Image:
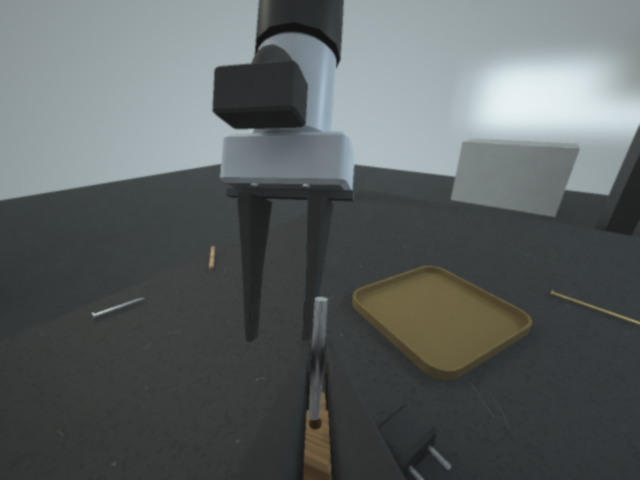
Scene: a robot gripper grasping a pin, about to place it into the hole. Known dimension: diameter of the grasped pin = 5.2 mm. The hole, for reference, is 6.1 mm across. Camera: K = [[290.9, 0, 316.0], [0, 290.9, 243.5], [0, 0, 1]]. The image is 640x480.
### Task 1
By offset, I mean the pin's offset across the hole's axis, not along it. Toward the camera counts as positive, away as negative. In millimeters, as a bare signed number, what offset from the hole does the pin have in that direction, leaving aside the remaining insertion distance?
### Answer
1
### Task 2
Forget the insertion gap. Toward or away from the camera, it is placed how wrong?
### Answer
Too much toward the camera
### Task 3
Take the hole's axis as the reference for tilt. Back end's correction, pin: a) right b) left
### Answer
b
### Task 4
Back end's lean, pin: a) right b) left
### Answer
a
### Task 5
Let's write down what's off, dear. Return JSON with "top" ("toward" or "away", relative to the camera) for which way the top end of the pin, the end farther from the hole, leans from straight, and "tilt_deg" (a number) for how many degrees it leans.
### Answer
{"top": "away", "tilt_deg": 18}
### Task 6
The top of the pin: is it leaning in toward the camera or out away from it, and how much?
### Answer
Out away from the camera, 18 degrees
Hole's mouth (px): x=315, y=422
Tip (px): x=313, y=415
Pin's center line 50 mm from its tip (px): x=321, y=303
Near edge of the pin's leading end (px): x=313, y=420
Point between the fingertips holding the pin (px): x=317, y=353
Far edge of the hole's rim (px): x=315, y=416
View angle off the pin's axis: 52°
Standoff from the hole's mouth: 6 mm
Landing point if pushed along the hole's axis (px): x=313, y=425
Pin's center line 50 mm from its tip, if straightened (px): x=313, y=324
